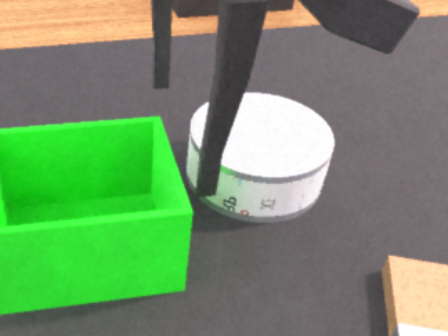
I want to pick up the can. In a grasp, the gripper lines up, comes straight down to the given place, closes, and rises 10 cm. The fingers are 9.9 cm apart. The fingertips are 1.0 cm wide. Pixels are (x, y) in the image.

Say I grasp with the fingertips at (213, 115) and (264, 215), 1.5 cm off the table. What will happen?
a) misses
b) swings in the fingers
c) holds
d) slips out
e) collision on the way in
c
